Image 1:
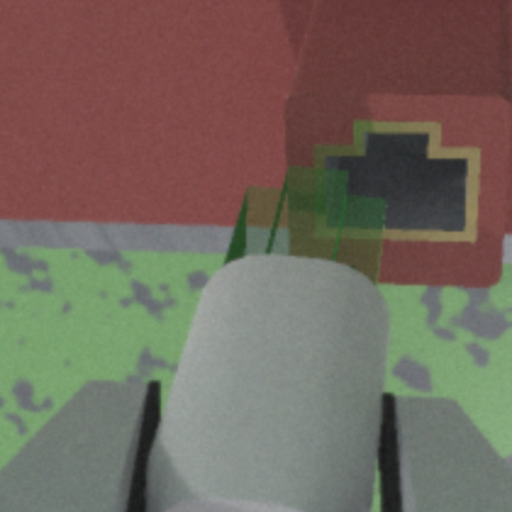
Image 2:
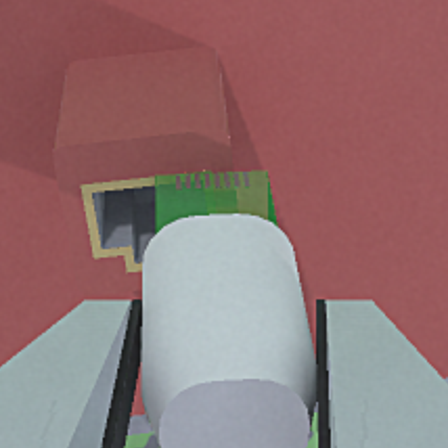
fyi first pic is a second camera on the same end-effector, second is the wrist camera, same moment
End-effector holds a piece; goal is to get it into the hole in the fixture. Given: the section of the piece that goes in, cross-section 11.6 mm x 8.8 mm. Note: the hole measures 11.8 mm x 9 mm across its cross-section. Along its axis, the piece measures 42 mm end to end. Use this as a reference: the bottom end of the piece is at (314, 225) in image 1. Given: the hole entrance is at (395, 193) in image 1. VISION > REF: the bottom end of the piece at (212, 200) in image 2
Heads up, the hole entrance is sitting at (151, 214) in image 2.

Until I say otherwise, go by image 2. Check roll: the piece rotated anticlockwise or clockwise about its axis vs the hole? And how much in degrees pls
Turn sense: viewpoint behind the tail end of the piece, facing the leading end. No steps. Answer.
4° clockwise
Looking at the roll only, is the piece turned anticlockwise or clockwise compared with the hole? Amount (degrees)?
4° clockwise
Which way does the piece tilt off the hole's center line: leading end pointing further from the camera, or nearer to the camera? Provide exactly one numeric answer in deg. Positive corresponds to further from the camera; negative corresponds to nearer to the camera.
0
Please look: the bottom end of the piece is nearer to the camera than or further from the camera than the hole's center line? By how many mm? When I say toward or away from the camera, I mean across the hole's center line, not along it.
2.5 mm nearer
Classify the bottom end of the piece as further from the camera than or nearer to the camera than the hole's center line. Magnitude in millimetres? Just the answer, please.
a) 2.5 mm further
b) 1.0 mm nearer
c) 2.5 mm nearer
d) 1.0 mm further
c
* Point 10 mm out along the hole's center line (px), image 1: (389, 252)
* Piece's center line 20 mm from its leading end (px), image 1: (287, 358)
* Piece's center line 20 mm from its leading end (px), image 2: (221, 294)
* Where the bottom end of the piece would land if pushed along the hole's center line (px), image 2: (211, 191)
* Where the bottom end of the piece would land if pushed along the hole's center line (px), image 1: (317, 212)
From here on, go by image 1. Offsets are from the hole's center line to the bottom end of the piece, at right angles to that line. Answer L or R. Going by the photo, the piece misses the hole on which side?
L
